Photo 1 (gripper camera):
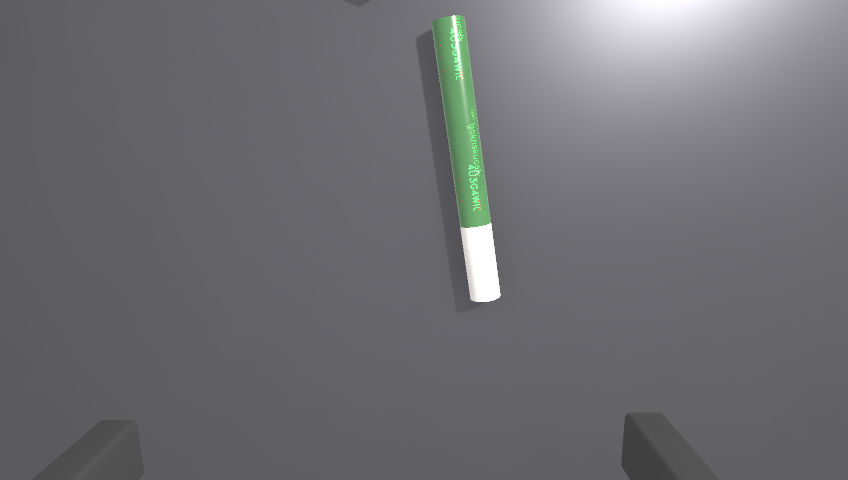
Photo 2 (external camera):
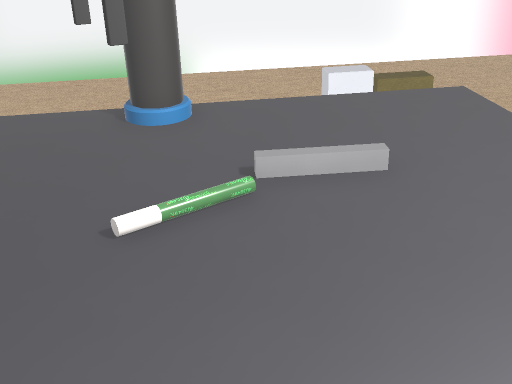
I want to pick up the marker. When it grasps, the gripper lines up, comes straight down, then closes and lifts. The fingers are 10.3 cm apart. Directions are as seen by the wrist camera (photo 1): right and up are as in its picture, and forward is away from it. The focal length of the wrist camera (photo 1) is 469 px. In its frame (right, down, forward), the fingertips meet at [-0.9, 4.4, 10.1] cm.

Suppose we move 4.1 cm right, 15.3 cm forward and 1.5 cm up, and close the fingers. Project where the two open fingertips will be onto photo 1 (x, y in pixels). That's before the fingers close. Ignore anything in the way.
[387, 294] and [578, 291]

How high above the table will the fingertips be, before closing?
0.6 cm

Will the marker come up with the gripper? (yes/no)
yes
